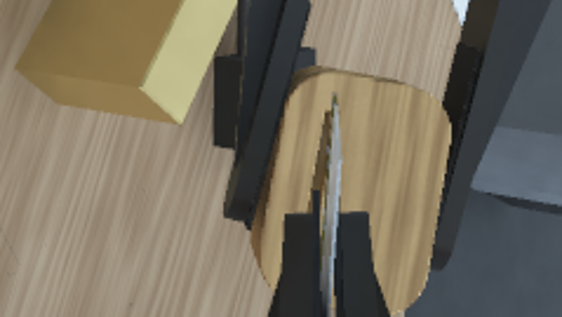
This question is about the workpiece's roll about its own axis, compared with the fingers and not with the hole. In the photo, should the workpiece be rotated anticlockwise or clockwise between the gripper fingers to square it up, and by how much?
It should be rotated 5.6° anticlockwise between the fingers.

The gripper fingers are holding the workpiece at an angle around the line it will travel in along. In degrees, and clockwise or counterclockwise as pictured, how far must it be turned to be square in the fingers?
5.6 degrees, counterclockwise

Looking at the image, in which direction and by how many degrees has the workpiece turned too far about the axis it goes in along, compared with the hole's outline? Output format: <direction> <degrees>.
counterclockwise 6.7

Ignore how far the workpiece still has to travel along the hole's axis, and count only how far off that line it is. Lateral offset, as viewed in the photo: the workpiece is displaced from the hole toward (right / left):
Left

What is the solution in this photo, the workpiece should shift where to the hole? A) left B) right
B

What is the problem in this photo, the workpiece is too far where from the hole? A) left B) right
A

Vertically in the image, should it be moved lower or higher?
Lower

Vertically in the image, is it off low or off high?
High

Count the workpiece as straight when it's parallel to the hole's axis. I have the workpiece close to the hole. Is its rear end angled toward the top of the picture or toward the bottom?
Bottom

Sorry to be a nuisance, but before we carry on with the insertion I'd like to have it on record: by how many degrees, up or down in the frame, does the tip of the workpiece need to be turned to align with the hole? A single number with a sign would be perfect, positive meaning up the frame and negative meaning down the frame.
-4.1°

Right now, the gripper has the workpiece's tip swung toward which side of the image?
Right

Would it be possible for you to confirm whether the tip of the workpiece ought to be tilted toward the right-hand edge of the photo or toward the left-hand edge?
It ought to be tilted toward the left-hand edge.
